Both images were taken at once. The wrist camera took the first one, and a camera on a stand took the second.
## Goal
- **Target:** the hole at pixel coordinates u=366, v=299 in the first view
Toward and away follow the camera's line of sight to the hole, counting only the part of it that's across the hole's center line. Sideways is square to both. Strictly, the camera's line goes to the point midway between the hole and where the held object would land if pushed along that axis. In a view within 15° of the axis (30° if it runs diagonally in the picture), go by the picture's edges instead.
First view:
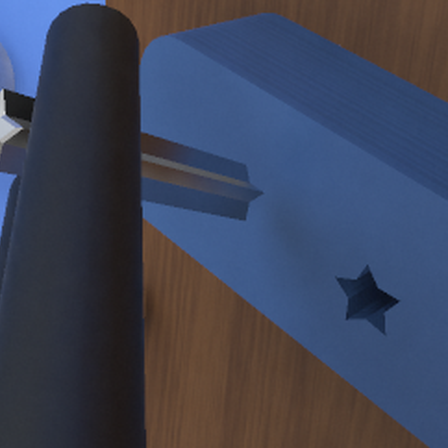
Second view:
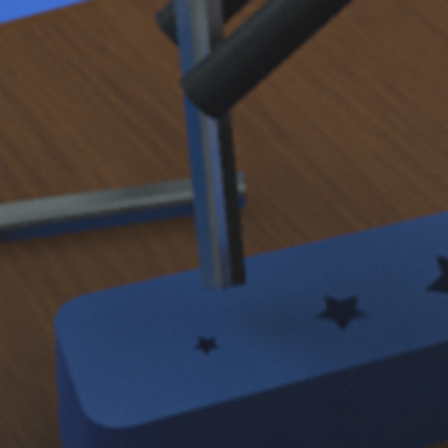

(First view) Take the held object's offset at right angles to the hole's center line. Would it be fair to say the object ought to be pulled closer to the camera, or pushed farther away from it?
pulled
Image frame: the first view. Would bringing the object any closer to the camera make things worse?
No
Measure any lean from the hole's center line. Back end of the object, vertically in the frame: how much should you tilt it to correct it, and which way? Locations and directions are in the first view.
13°, down
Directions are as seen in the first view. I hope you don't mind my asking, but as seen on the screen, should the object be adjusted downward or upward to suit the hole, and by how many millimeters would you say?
Downward, 27 mm
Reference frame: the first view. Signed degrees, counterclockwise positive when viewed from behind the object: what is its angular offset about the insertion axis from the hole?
-4
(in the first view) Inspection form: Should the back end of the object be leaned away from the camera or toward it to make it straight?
The back end should be leaned 23° away from the camera.
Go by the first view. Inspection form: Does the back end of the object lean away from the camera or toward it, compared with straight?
The back end leans 23° toward the camera.
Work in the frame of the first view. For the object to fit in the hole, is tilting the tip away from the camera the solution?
No
